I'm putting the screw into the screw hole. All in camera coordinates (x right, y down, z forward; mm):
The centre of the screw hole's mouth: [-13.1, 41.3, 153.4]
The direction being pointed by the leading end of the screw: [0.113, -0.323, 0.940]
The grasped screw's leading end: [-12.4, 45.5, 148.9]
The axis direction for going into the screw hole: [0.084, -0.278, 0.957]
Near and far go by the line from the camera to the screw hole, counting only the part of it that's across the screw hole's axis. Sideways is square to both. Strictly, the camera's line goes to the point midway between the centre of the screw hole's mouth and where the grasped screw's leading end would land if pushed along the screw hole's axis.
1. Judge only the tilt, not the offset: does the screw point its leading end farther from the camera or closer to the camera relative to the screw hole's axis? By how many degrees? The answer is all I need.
Closer, 3 degrees
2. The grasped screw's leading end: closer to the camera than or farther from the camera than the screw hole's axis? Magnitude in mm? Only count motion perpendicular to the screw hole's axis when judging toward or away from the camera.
Farther, 2.4 mm
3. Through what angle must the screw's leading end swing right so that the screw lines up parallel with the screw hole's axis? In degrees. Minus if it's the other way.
-1
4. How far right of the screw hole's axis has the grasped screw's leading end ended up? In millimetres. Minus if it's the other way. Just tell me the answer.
1.9
